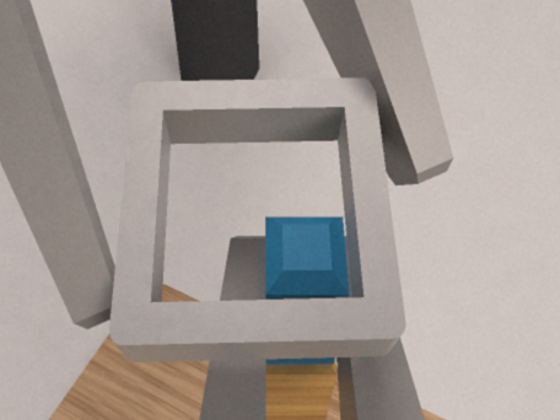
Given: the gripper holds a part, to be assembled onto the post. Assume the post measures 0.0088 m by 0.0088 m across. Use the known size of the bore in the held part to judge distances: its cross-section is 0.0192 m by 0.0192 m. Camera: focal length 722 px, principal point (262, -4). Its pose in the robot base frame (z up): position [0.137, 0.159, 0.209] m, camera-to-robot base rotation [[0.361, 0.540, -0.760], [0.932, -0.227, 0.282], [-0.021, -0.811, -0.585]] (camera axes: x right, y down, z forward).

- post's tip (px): (306, 246)

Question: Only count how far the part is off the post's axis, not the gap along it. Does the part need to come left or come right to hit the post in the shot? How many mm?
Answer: Right, 5.5 mm

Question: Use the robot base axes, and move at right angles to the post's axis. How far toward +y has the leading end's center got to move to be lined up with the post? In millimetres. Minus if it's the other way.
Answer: 4.5
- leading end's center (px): (255, 225)
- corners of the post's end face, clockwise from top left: (282, 224), (328, 224), (332, 270), (283, 270)
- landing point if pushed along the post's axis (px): (255, 232)

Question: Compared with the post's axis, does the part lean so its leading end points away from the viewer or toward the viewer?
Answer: away

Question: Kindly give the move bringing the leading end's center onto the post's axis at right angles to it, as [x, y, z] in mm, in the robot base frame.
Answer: [3.4, 4.5, -0.4]
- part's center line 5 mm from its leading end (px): (255, 208)

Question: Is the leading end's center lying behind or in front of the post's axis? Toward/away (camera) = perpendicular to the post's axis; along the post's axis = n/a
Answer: behind
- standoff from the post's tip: 1.8 mm

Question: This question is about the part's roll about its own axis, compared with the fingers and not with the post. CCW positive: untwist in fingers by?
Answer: +22°

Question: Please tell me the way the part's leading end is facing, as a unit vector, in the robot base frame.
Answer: [-0.29, 0.09, -0.95]

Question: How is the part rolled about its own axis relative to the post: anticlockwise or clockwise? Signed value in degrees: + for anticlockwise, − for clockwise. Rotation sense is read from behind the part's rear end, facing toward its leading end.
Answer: 1
